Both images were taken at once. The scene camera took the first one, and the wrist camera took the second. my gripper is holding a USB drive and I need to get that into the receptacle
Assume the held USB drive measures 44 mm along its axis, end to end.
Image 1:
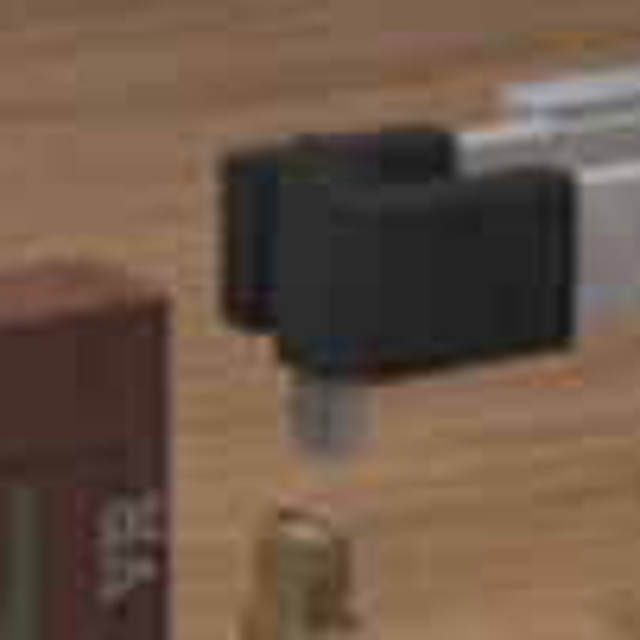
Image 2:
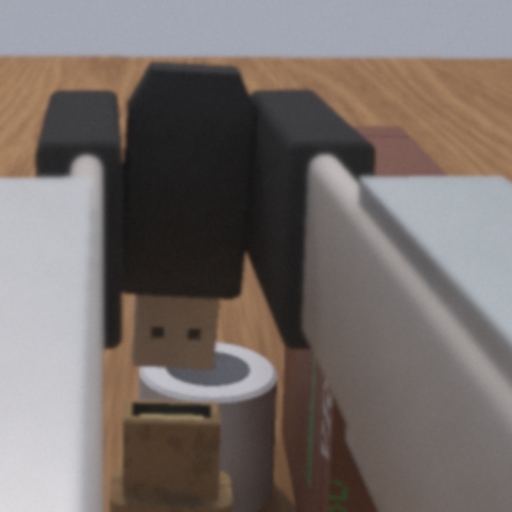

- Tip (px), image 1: (328,454)
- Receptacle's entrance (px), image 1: (302,525)
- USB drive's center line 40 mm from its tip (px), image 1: (332,171)
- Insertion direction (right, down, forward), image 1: [-0.03, 0.97, 0.25]
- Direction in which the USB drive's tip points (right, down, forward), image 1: [-0.03, 0.98, 0.18]
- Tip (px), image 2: (172,362)
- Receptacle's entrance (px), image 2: (171,410)
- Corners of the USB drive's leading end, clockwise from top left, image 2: (131,353), (211,357), (214,371), (131,367)
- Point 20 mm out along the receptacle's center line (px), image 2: (173,286)
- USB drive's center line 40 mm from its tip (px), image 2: (192,97)
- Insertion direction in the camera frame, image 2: [0.00, 0.98, 0.22]
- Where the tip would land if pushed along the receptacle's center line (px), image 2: (171,422)
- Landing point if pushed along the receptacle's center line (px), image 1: (327,520)
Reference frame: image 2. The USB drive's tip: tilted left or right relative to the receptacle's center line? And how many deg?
Left, 3 degrees
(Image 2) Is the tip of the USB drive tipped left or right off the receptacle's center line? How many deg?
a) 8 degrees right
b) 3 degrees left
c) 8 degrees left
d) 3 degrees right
b
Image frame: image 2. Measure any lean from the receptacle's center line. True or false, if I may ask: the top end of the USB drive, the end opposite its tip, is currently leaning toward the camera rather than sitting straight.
True
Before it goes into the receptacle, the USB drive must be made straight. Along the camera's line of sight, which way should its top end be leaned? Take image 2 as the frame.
Away from the camera
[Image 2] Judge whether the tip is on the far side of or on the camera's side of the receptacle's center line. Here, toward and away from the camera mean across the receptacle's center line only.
Camera's side
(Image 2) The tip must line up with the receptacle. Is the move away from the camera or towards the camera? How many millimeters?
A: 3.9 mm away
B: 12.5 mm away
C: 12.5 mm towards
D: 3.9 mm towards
A
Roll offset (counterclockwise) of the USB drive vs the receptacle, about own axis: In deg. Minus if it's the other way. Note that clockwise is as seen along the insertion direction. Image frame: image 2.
4
